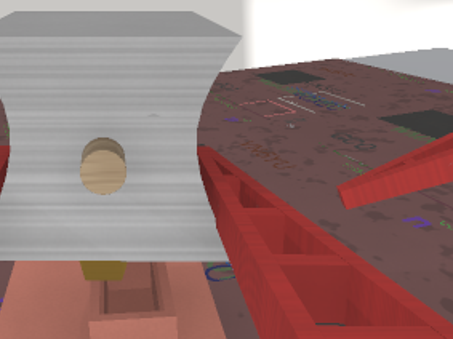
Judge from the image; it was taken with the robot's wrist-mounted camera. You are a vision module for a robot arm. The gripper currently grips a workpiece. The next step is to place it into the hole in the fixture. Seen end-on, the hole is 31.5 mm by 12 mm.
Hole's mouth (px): (128, 270)
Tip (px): (103, 255)
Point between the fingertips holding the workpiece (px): (103, 157)
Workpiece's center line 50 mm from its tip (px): (103, 54)
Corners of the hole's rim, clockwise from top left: (104, 240), (148, 237), (159, 307), (104, 311)
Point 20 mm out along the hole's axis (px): (123, 192)
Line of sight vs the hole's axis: 60°
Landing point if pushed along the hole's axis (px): (104, 268)

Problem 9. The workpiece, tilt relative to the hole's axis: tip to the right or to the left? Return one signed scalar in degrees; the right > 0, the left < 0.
-4

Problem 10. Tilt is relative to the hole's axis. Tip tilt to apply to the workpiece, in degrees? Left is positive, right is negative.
-4°

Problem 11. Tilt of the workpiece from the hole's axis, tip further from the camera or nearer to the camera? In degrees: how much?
0°

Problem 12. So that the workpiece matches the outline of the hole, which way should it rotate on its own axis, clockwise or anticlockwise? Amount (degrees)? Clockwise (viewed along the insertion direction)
0°

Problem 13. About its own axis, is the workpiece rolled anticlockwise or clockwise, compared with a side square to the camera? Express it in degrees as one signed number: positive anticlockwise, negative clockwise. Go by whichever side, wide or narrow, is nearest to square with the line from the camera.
0
